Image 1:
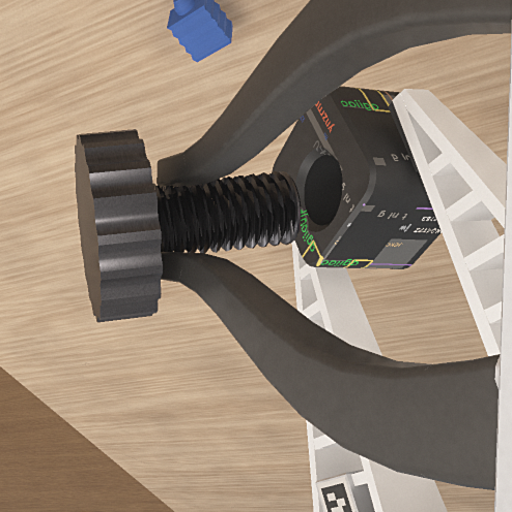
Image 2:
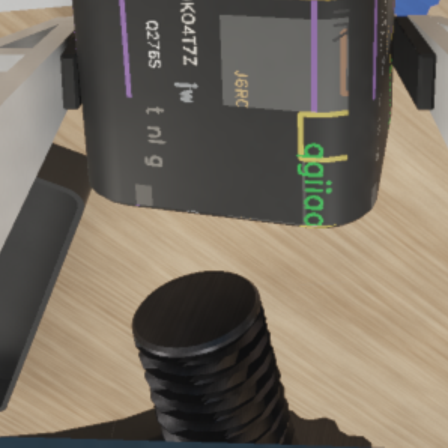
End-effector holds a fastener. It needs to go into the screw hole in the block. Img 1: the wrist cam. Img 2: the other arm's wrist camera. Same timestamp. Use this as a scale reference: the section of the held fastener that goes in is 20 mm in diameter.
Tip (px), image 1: (286, 207)
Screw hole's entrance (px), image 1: (317, 189)
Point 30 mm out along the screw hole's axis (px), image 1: (221, 184)
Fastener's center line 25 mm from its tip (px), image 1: (194, 217)
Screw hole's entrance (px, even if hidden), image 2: (252, 159)
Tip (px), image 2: (194, 306)
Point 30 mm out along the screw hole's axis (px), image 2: (256, 324)
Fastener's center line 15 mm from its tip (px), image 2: (217, 392)
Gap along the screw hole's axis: 17 mm
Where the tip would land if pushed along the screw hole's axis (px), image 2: (189, 202)
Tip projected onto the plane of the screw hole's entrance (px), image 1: (344, 210)
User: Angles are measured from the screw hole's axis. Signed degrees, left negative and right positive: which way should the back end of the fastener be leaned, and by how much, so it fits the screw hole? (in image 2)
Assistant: -11°
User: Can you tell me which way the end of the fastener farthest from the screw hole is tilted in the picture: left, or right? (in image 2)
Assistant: Right
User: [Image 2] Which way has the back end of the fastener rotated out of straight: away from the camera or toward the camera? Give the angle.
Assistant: Toward the camera, 4°
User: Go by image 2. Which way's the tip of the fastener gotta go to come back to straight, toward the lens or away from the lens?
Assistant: Toward
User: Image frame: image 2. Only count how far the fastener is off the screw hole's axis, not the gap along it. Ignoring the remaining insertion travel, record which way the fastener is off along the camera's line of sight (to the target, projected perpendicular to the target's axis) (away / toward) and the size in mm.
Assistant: Toward, 12 mm
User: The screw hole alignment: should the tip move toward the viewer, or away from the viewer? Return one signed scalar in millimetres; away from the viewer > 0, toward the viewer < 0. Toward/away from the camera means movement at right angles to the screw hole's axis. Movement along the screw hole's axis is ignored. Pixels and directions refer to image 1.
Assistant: +14
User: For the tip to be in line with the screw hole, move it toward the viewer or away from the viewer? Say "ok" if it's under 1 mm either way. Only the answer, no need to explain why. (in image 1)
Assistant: Away
